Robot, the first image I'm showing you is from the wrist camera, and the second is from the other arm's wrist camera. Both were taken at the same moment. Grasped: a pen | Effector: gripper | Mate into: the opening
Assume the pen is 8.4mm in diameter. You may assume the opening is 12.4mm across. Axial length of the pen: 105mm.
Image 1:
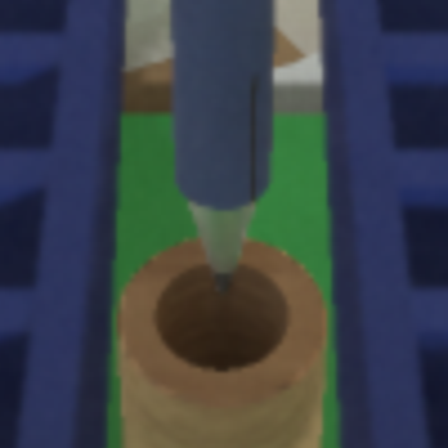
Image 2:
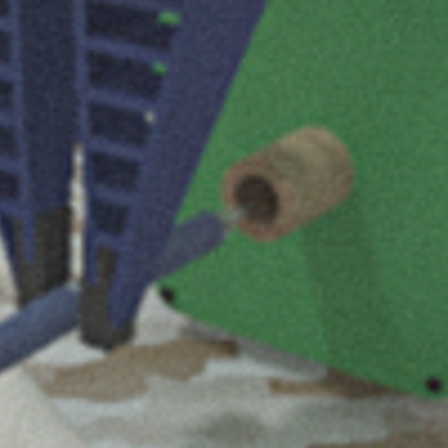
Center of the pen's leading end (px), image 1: x=223, y=290
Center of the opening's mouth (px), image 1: x=222, y=314
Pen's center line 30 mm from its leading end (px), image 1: x=222, y=49
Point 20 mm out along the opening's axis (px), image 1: x=222, y=163
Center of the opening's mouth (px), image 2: x=256, y=200
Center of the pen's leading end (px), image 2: x=250, y=207
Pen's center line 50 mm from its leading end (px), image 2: x=104, y=288
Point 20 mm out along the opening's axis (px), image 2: x=203, y=230
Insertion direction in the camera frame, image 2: [0.51, -0.39, 0.77]
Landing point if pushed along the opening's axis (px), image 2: x=256, y=203
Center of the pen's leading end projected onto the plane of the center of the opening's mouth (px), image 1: x=223, y=308
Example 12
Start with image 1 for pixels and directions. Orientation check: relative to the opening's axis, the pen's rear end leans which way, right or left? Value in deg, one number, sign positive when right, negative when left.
0.0
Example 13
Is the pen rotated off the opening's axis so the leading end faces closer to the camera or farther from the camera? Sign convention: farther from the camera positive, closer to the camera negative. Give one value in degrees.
-0.1
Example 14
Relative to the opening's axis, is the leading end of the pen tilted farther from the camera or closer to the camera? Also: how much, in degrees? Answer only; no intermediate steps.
Closer, 0.1°
